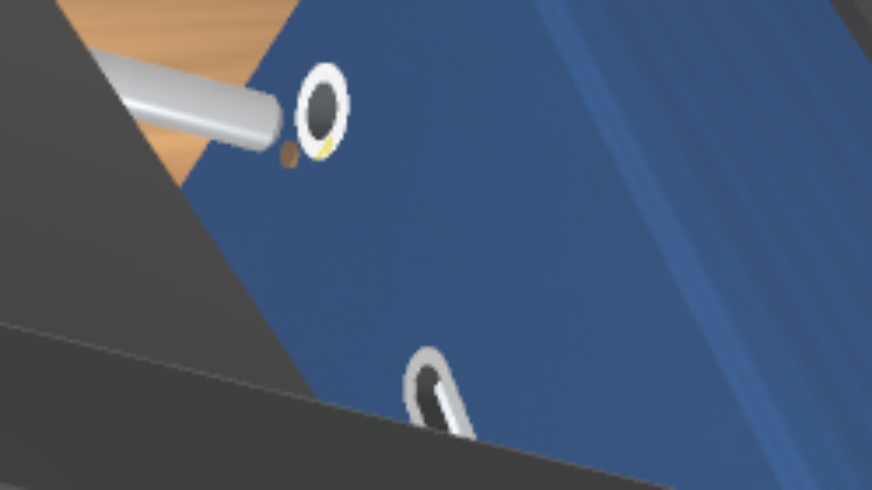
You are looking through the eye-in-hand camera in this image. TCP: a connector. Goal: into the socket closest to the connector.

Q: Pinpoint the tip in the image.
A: (273, 125)
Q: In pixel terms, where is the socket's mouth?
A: (322, 110)
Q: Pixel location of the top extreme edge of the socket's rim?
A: (325, 81)
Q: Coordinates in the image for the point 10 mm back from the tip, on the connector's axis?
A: (136, 89)
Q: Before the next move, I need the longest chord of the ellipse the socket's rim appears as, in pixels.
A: 59 px
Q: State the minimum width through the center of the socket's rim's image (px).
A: 31 px
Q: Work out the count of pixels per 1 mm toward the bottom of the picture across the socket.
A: 13.9
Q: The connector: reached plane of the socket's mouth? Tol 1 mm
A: No
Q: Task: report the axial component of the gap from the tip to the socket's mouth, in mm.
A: 7 mm
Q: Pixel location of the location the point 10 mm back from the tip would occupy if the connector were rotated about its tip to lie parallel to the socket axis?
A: (139, 106)
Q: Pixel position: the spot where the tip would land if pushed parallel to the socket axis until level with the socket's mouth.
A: (361, 137)
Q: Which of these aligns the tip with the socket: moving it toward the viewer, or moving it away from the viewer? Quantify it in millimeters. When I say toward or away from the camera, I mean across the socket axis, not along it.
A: Away, 6 mm
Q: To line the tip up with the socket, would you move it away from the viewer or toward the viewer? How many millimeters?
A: Away, 6 mm
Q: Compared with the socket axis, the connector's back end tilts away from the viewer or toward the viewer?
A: Away
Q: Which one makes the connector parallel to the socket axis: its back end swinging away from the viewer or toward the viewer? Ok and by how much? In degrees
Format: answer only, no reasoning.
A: Toward, 6.3°
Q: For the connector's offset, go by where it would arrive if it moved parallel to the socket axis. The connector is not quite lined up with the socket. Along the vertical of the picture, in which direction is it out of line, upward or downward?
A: Downward
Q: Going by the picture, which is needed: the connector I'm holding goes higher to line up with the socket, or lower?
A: higher
